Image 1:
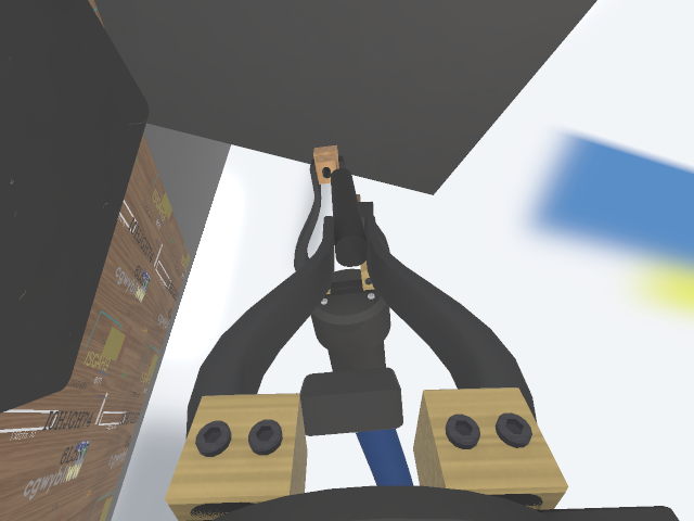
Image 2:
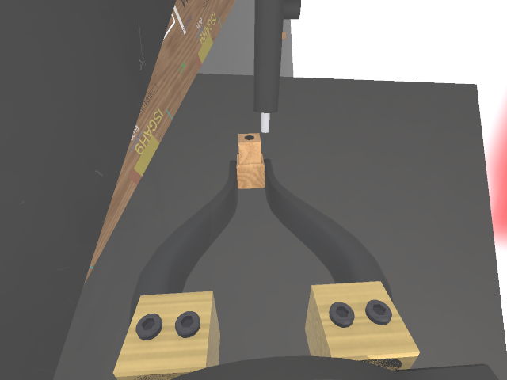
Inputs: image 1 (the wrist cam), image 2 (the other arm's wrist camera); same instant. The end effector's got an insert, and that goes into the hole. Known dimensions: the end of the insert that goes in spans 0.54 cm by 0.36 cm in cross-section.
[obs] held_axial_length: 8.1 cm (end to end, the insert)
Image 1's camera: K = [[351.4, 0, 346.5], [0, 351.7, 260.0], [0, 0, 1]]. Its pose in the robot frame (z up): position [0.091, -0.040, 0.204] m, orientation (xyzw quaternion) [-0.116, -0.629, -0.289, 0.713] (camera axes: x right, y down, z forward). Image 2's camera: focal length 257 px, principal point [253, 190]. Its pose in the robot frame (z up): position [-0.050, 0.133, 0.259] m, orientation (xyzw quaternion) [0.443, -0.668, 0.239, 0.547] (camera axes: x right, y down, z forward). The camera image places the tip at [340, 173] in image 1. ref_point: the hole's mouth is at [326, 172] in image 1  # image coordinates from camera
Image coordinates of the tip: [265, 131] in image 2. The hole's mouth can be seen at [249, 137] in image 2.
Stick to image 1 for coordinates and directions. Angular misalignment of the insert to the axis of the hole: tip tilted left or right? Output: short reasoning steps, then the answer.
Tip at [340, 173]
50 mm back along its center line: [346, 213]
If it were straight, that would be at [341, 216]
The difference has a component of 4.2 px right
At about 2.44 px/mm, that's 4.2 / 2.44 = 1.7 mm
Its rear end leans asin(1.7 / 50) = 2° that way, so its tip points left
=> left

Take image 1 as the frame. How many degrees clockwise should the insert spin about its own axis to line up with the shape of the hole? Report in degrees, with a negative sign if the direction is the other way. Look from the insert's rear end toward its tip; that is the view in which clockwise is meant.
-6

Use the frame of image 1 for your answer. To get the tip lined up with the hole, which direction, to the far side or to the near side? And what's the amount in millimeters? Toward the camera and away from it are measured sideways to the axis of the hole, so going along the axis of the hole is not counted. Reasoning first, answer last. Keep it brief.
Image 1: tip at [340, 173], hole at [326, 172]
Image 2: tip at [265, 131], hole at [249, 137]
Let g be the gap along the axis, d the offset away from image 1's camera, and s the offset to the right in image 1
s ≈ 7.4 mm
In image 1 it looks 0.0 mm out along the axis: 0.34 g + 0.94 d - 0.05 s = 0.0
In image 2 it looks 2.7 mm out along the axis: 0.94 g - 0.33 d - 0.04 s = 2.7
Solving: g = 3.0 mm, d = -0.7 mm
=> far side, 0.7 mm

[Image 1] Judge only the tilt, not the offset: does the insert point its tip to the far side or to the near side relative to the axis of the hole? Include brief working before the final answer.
If it were straight, the insert would be seen about 20° from end-on
It's seen about 18° from end-on
Its rear end leans 20 - 18 = 2° to the near side, so its tip points to the far side
=> far side
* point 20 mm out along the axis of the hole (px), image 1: [325, 186]
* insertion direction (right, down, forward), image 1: [-0.03, -0.55, 0.83]
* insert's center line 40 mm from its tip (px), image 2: [268, 29]
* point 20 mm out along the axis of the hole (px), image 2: [247, 93]
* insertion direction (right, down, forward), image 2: [0.03, 0.86, 0.51]
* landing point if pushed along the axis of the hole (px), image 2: [265, 137]
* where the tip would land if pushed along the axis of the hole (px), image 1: [340, 171]

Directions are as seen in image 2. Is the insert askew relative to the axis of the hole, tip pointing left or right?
left

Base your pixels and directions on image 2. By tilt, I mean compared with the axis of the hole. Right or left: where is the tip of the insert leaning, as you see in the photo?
left
